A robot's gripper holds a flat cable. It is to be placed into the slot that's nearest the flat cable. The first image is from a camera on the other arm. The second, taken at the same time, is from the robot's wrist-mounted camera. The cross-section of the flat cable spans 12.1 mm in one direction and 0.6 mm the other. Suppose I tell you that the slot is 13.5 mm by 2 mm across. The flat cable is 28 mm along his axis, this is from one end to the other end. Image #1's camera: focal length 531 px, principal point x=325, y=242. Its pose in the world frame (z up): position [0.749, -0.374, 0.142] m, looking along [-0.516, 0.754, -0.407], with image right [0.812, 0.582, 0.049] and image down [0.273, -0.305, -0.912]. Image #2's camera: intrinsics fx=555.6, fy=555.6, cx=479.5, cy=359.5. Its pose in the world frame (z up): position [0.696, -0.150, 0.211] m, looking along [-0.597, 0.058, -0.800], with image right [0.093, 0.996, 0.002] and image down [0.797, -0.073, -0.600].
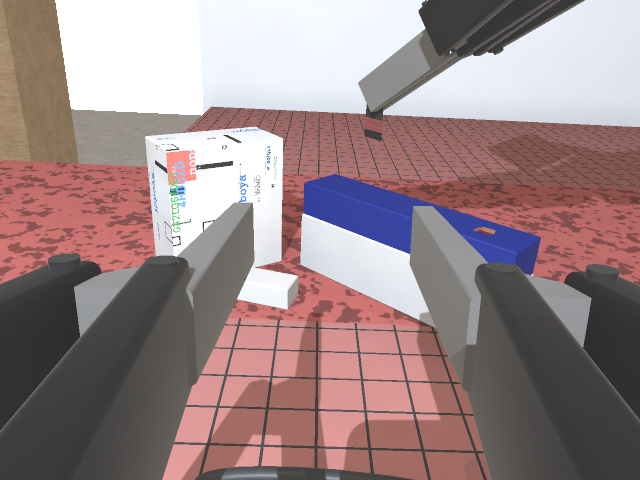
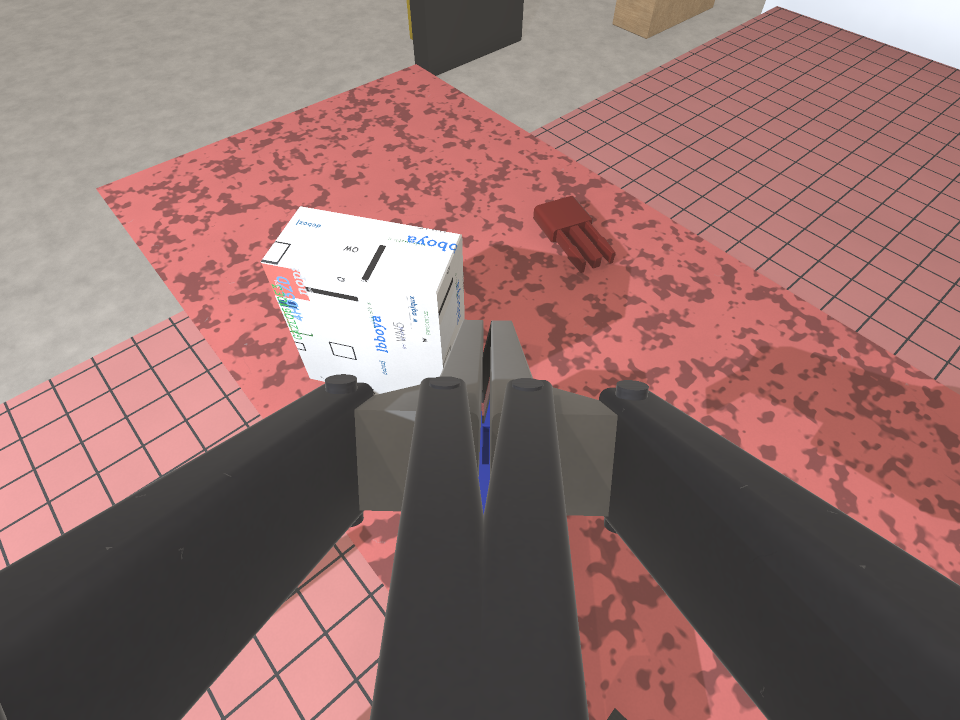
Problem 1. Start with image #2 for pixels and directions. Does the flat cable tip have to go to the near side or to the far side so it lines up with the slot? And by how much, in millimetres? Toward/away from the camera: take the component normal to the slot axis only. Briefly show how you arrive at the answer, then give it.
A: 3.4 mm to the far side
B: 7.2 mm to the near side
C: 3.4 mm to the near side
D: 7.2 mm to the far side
Image #2: bottom at x=487, y=404, slot at x=486, y=444
Image #1: bottom at x=372, y=138, slot at x=362, y=191
Let g be the gap along the axis, d the offset away from image #2's camera, and s the offset to the right in image #2
s ≈ 0.0 mm
In image #2 it looks 10.8 mm out along the axis: 0.47 g + 0.88 d = 10.8
In image #1 it looks 27.2 mm out along the axis: 0.95 g + 0.19 d + 0.25 s = 27.2
Solving: g = 29.3 mm, d = -3.4 mm
Answer: A

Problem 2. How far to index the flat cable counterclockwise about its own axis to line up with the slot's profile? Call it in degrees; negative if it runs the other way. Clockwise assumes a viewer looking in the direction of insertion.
10

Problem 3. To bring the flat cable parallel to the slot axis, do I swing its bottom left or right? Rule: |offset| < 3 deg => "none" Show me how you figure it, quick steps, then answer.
Bottom at x=487, y=404
20 mm back along its center line: x=487, y=360
If it were straight, that would be at x=488, y=361
The difference has a component of 1.4 px left
At about 4.06 px/mm, that's 1.4 / 4.06 = 0.3 mm
Its tail end leans asin(0.3 / 20) = 1° that way, so its bottom points right
Answer: none

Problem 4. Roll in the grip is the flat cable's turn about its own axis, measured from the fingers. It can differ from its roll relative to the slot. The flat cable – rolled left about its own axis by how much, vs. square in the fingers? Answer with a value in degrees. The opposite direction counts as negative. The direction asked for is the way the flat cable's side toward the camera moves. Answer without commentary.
10
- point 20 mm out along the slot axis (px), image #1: x=365, y=155
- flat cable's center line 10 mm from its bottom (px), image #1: x=374, y=118
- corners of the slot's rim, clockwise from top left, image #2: x=483, y=425, x=489, y=426, x=489, y=463, x=482, y=463
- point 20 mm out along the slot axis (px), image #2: x=487, y=411
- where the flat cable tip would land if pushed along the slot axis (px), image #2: x=486, y=454
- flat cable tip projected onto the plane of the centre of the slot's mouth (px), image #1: x=367, y=193

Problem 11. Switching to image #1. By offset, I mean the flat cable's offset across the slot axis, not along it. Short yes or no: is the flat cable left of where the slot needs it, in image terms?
No

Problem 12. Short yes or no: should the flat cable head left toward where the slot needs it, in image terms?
Yes
